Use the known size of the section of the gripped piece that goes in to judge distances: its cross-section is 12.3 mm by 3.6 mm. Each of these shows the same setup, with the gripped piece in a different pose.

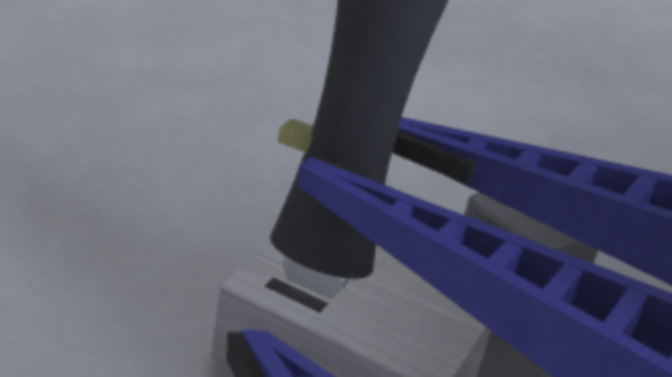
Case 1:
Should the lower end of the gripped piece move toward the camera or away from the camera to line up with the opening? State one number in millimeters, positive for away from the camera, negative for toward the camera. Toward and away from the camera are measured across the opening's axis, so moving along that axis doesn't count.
4.6
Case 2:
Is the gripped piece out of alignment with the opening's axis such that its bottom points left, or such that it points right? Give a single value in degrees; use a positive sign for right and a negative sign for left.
-4
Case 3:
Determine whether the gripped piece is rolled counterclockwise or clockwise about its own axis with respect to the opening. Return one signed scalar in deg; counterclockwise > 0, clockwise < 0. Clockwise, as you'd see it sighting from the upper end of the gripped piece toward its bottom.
4
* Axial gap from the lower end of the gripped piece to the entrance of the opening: 6.5 mm

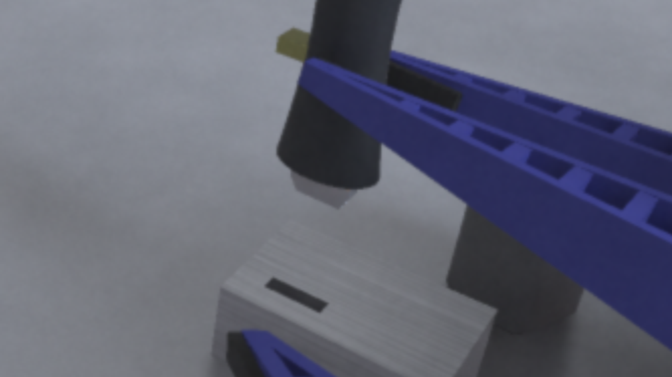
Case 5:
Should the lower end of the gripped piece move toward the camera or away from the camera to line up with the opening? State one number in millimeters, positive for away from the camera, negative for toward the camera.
-2.0
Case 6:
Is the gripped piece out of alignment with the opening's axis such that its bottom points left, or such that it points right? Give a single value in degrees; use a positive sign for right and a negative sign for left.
0
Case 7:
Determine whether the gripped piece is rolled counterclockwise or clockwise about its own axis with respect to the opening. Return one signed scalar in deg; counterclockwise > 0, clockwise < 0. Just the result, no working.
-3
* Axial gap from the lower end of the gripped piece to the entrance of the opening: 23.2 mm
